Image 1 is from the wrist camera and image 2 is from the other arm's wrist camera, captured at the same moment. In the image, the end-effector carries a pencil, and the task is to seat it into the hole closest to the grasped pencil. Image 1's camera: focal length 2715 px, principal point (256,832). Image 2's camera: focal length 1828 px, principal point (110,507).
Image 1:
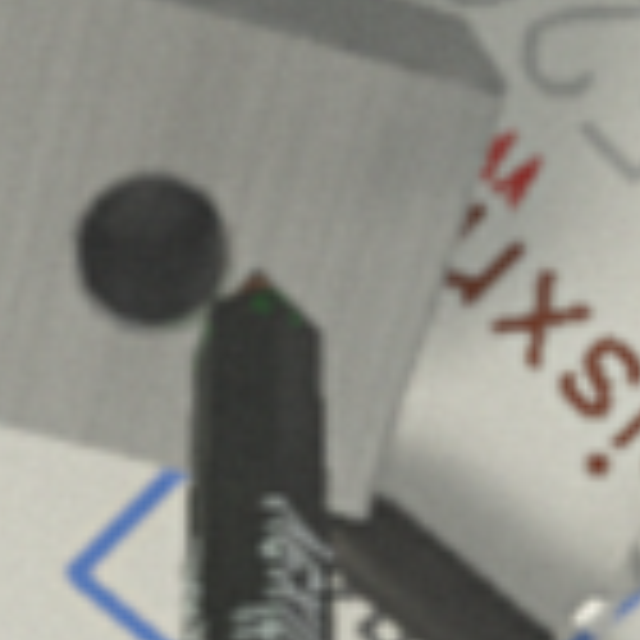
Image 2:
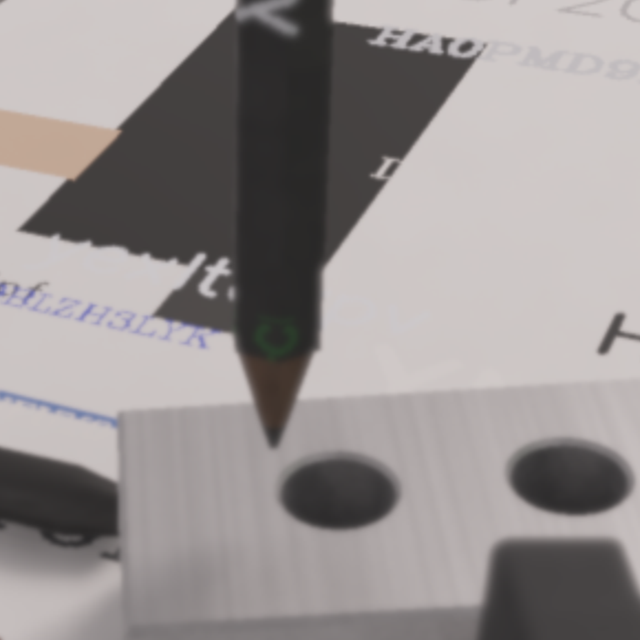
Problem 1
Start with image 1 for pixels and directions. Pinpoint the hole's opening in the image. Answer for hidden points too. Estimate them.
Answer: (154,254)
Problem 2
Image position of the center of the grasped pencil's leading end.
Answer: (257,275)
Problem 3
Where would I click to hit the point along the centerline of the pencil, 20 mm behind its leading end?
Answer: (257,403)
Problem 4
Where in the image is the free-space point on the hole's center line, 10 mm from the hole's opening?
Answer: (160,296)
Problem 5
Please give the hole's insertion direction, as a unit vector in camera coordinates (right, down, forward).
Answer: [-0.08, -0.48, 0.87]
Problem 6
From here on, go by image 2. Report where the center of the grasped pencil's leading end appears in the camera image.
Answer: (273,447)
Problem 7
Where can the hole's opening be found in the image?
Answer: (337,489)
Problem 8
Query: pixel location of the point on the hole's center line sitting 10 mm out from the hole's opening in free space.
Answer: (339,407)
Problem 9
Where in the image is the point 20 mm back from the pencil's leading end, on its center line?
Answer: (278,250)
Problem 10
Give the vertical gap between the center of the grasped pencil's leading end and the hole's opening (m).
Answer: 0.008
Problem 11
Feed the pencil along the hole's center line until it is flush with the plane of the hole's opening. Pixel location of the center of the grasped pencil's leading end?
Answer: (274,510)
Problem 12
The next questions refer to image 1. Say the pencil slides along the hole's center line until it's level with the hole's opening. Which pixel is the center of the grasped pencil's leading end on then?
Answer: (248,243)
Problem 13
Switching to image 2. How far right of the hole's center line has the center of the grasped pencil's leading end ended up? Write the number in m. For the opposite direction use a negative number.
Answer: -0.006
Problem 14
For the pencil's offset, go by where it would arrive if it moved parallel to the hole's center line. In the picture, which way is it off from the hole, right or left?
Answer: left
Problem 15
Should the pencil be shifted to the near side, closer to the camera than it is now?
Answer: No
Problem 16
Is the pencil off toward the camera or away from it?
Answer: toward
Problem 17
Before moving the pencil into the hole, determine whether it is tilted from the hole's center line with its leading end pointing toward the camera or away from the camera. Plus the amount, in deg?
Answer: 8 deg toward
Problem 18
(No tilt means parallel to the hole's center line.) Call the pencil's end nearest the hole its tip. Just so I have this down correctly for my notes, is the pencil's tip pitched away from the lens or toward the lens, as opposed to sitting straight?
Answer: Toward
